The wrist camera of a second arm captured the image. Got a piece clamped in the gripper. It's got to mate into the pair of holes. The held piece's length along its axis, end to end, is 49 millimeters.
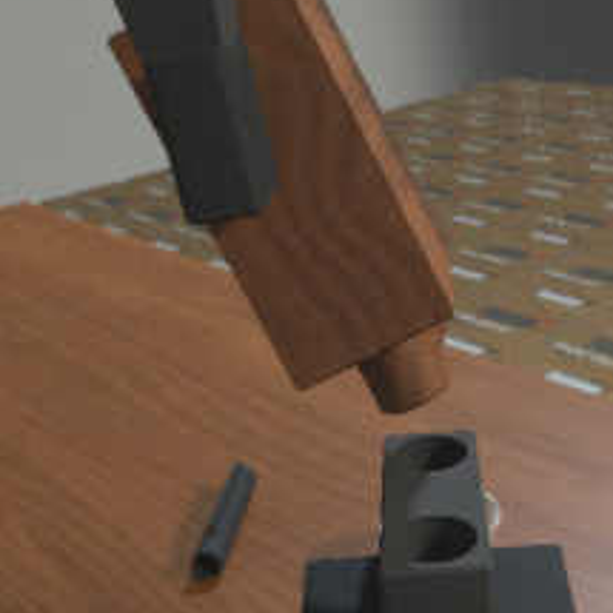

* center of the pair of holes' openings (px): (432, 492)
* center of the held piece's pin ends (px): (419, 371)
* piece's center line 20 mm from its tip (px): (343, 227)
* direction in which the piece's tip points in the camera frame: [0.44, 0.88, 0.17]
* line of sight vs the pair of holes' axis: 60°
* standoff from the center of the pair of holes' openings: 12.3 mm
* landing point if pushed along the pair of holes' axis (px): (423, 461)

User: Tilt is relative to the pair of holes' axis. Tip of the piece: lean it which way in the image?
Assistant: Left

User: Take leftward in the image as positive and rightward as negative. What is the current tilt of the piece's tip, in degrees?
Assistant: -24°

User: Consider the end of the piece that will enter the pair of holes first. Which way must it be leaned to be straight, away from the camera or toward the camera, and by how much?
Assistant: Away from the camera, 8°

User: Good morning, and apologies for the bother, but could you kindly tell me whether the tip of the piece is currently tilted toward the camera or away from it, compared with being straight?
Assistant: Toward

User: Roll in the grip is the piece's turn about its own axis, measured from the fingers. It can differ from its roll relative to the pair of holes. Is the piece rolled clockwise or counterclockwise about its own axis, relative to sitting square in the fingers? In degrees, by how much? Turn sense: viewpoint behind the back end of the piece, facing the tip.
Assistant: 6° counterclockwise

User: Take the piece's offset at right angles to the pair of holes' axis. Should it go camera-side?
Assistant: Yes.

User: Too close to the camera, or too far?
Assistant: Too far.
